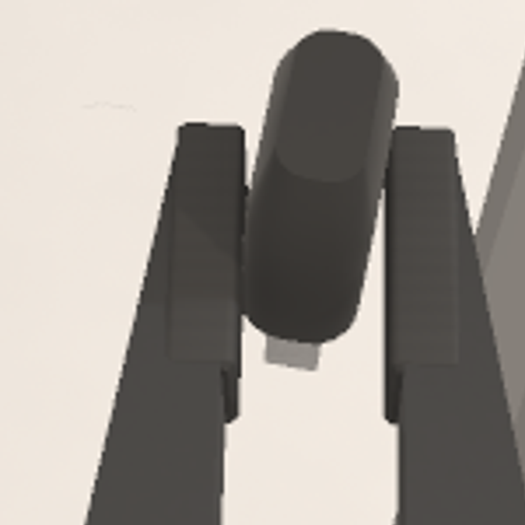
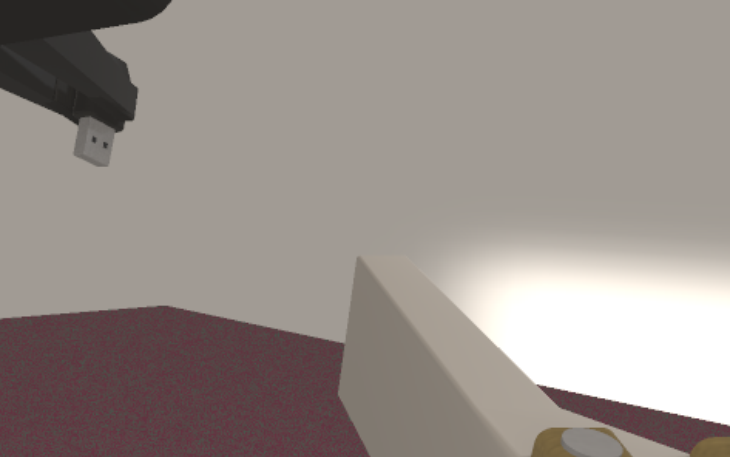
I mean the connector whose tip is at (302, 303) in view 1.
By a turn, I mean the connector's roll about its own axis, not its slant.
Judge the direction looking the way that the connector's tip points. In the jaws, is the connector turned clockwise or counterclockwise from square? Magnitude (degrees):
9° clockwise

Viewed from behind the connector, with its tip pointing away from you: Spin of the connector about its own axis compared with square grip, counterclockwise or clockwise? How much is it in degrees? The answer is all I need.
9° clockwise
